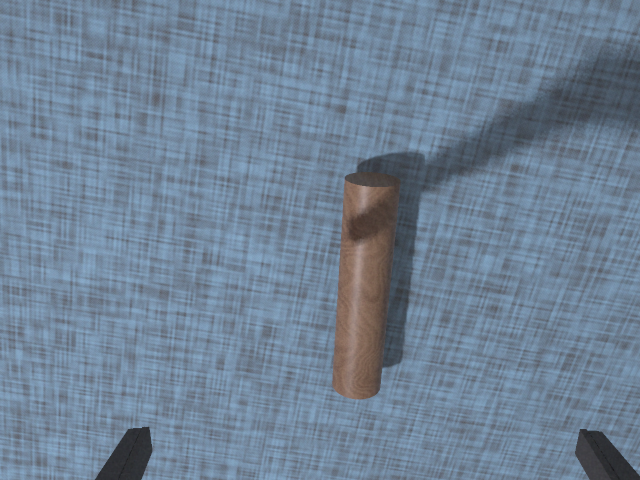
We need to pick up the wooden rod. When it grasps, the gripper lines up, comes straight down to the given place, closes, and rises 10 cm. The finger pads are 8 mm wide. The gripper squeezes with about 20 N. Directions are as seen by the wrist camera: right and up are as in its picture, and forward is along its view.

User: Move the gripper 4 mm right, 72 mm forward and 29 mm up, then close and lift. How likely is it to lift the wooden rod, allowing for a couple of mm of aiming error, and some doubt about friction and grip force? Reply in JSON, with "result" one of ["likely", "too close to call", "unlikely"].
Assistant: {"result": "too close to call"}
